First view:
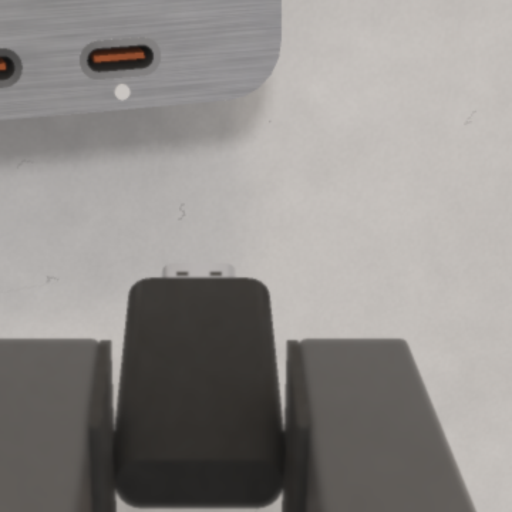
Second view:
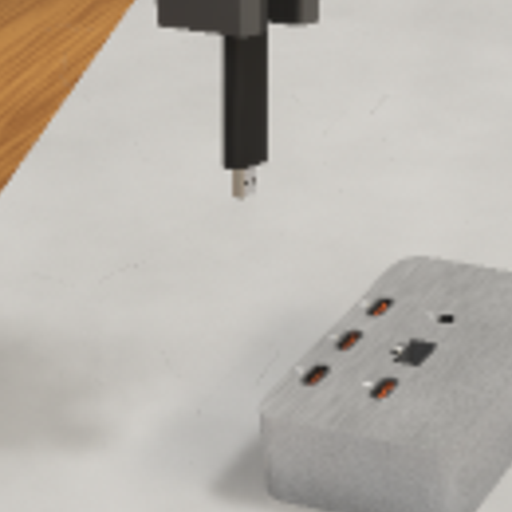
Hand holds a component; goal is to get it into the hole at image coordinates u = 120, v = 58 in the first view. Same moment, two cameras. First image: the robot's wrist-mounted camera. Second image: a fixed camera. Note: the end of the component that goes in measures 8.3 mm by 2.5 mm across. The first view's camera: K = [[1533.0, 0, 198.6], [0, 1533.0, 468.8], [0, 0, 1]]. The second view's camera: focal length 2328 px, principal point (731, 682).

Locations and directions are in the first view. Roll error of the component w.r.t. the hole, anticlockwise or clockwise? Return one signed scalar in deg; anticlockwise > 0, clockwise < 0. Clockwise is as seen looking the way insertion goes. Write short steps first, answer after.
Across its tip, its midline runs from (162, 273) to (236, 273)
Matched to the hole, that would run from (162, 273) to (236, 272)
So it's rolled about 1° clockwise
=> -1

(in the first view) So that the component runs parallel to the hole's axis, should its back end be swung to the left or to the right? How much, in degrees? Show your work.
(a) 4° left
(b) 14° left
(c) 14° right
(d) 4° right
Tip at (199, 273)
30 mm back along its center line: (199, 393)
If it were straight, that would be at (277, 380)
The difference has a component of 76.1 px to the left
At about 10.36 px/mm, that's 76.1 / 10.36 = 7.3 mm
Its back end leans asin(7.3 / 30) = 14° that way, so its tip points to the right
=> c

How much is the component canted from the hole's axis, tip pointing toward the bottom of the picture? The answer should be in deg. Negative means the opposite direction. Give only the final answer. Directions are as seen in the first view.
-2

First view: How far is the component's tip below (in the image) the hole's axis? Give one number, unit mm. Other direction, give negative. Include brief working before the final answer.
Tip at (199, 273), hole at (120, 58)
Gap along the axis ≈ 43.1 mm
Pushed straight in, it lands at (120, 165)
Its miss has a component of 107.4 px toward the bottom of the picture
Scale that way ≈ 7.5 px/mm
Offset = 107.4 / 7.5 = 14.3 mm
=> 14.3

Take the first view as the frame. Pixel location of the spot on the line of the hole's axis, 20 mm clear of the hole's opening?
(154, 94)

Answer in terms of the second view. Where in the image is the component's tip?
(244, 195)

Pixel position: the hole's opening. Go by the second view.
(315, 374)

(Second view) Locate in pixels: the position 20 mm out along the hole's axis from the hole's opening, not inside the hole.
(308, 299)

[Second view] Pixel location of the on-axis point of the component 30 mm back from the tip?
(245, 61)

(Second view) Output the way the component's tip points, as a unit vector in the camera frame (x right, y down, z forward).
[-0.08, 0.92, 0.38]

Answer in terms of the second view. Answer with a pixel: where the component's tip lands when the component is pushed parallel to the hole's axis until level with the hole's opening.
(261, 363)

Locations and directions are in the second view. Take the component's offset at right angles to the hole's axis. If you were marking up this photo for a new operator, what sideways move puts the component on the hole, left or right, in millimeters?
Right, 12.2 mm

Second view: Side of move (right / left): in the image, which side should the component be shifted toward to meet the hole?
Right

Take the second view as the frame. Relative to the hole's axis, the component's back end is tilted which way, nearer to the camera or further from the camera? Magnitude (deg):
Further, 13°

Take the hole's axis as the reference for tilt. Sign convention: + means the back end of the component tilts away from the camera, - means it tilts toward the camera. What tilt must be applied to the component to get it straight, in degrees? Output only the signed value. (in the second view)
-13
